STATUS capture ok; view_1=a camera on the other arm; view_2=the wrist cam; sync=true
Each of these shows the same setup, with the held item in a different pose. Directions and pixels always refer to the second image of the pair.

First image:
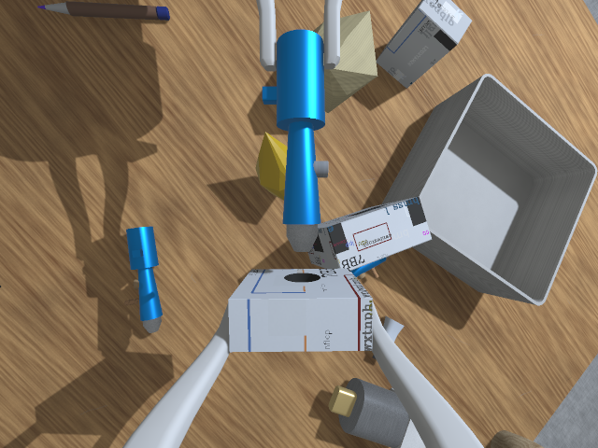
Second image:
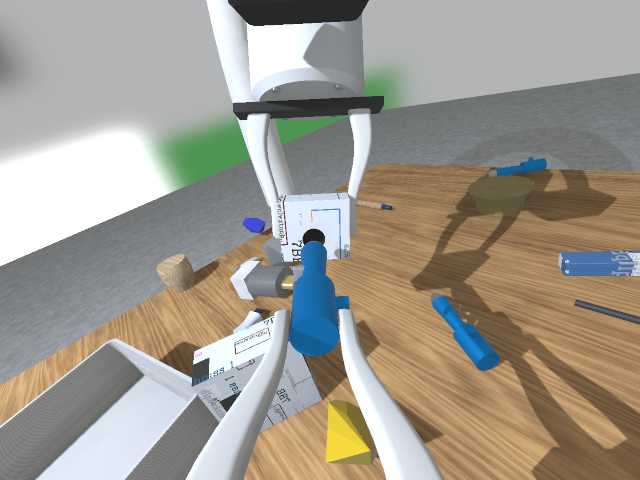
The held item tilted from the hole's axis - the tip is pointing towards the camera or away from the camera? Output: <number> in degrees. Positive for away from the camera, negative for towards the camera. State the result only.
0
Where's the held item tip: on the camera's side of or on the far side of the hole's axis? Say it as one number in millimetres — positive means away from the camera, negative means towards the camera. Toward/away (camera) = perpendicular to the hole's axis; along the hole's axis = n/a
0.0
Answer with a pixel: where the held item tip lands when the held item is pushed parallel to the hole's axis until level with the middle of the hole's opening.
(313, 239)
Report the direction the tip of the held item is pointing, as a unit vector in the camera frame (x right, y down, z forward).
[-0.02, -0.39, 0.92]

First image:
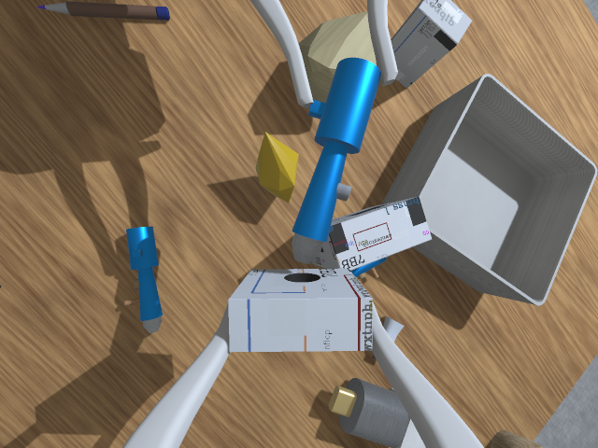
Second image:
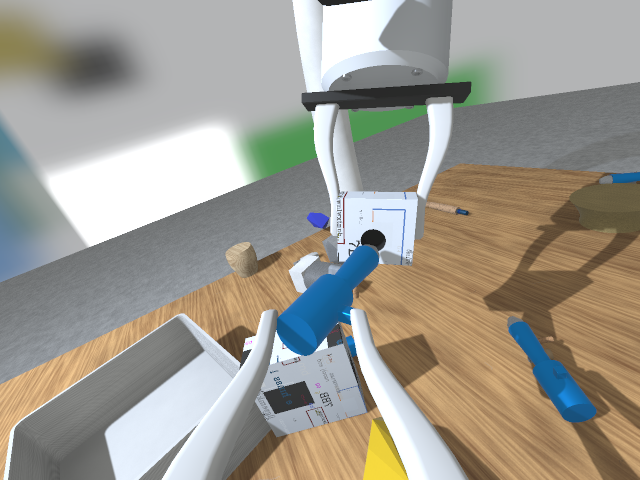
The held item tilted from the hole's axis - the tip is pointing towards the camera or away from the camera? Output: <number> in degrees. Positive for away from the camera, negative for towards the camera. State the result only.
-1
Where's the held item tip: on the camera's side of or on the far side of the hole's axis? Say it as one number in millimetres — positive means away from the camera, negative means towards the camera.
3.4
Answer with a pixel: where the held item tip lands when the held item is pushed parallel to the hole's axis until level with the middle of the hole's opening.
(373, 246)
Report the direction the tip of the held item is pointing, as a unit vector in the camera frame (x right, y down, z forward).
[0.49, -0.35, 0.79]
